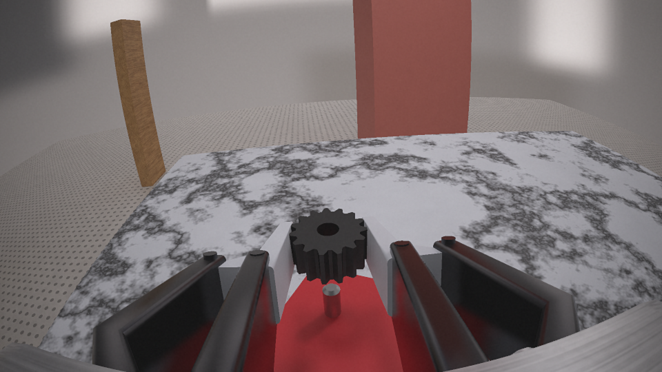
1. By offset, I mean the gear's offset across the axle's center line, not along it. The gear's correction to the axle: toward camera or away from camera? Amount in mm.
Away from camera, 5.9 mm.
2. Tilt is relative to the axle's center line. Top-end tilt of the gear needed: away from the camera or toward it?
The top end needs tilting 3° away from the camera.
